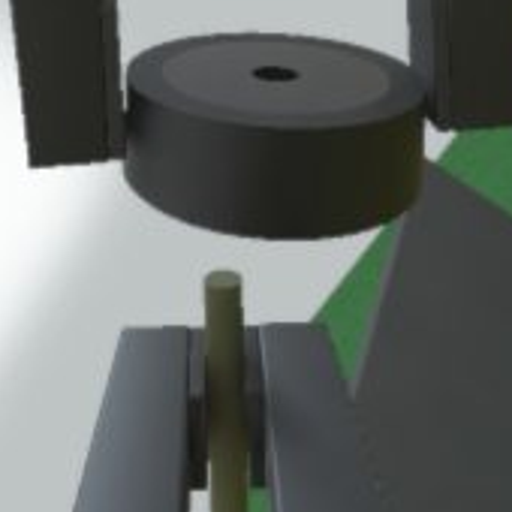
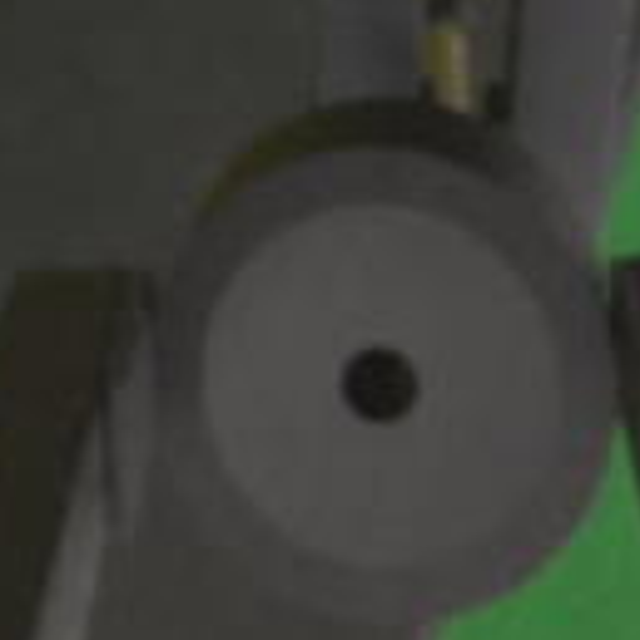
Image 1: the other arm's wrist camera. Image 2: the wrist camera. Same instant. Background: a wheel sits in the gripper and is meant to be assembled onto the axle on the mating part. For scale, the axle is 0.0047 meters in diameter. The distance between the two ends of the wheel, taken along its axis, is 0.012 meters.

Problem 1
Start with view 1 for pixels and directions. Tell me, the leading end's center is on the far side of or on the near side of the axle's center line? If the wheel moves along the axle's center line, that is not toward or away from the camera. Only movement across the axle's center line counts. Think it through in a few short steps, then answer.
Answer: View 1: leading end at (271, 176), axle at (222, 278)
View 2: leading end at (391, 310), axle at (456, 284)
Let g be the gap along the axis, d the offset away from view 1's camera, and s the offset to the right in view 1
s ≈ 6.0 mm
In view 1 it looks 10.7 mm out along the axis: 0.9 g + 0.44 d - 0.01 s = 10.7
In view 2 it looks 1.6 mm out along the axis: 0.41 g + 0.9 d - 0.14 s = 1.6
Solving: g = 13.7 mm, d = -3.5 mm
=> near side

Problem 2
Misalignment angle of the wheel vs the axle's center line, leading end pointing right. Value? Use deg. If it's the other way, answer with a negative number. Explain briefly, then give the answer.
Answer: Leading end at (271, 176)
10 mm back along its center line: (274, 91)
If it were straight, that would be at (268, 91)
The difference has a component of 5.8 px right
At about 8.69 px/mm, that's 5.8 / 8.69 = 0.7 mm
Its back end leans asin(0.7 / 10) = 4° that way, so its leading end points left
=> -4

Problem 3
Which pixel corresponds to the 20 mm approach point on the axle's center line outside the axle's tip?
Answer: (218, 114)

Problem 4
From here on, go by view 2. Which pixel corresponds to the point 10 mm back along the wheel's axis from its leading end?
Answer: (381, 371)

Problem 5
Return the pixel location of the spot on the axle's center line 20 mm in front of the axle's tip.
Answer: (465, 404)

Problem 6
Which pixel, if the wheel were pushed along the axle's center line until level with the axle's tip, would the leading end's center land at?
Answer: (391, 236)

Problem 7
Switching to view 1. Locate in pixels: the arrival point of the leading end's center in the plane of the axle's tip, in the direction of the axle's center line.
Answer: (273, 292)

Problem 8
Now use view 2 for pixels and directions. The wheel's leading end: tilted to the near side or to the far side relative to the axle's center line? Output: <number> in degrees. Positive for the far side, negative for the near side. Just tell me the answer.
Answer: 1
